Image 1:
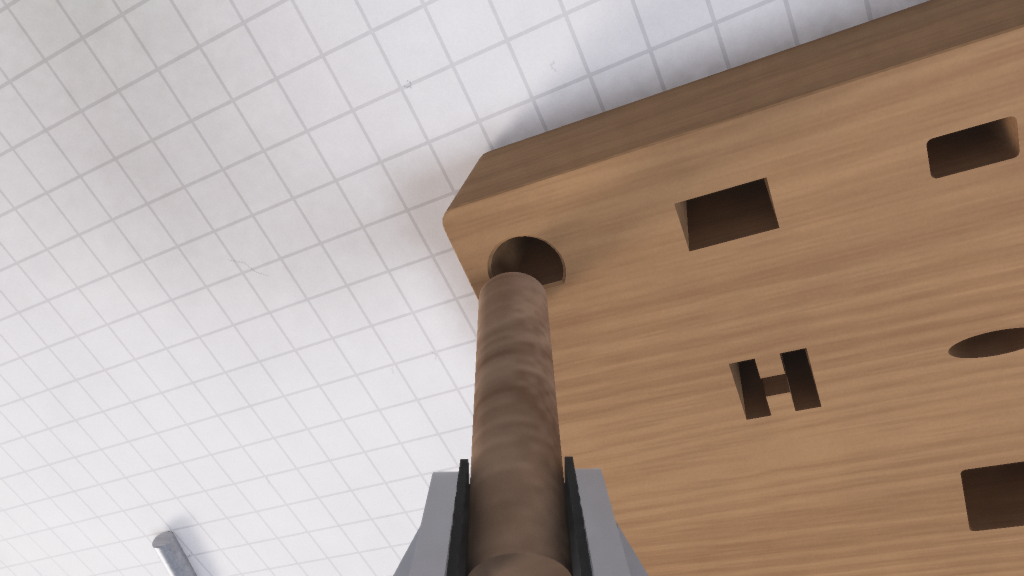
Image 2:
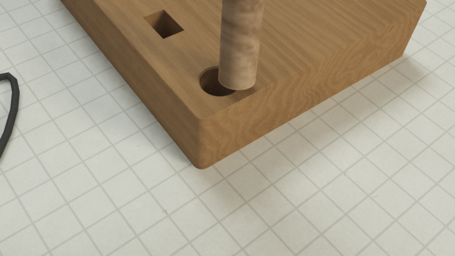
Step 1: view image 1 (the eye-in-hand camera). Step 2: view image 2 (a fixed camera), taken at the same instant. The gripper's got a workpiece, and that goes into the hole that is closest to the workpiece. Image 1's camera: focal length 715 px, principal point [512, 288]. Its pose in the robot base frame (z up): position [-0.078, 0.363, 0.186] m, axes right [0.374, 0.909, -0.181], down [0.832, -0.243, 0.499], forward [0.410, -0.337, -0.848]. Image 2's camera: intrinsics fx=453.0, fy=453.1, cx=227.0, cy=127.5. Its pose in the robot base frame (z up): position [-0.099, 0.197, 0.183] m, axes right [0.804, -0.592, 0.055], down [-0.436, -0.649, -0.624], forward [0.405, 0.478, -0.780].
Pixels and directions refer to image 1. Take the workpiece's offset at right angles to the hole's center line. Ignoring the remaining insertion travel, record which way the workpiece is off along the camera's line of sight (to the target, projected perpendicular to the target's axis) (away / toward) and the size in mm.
Away, 7.9 mm
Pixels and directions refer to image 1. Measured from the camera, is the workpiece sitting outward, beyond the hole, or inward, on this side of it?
Outward
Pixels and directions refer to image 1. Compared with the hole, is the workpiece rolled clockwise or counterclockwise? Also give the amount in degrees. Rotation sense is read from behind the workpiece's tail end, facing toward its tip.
counterclockwise, 9°
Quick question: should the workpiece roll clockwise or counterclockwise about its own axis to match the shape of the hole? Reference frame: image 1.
clockwise
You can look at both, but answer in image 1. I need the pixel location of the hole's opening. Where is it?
[526, 270]
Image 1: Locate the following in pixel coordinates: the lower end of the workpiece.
[512, 300]
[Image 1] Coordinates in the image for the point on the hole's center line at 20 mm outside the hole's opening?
[511, 315]
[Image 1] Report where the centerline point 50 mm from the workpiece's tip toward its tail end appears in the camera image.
[516, 454]
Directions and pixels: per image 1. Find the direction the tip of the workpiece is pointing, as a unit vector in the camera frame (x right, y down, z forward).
[-0.01, -0.55, 0.83]
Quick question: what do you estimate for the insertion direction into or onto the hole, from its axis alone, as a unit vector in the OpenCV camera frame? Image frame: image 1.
[0.18, -0.50, 0.85]
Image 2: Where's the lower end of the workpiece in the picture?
[236, 79]
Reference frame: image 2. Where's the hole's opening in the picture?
[219, 80]
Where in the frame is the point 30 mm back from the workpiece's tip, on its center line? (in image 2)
[242, 16]
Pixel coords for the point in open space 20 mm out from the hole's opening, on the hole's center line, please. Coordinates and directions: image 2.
[220, 46]
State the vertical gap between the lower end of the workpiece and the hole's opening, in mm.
2.3 mm
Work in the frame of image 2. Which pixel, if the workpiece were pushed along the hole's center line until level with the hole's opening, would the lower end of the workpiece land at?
[236, 83]
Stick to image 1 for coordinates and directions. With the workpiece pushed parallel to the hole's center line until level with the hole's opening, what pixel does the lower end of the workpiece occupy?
[514, 295]
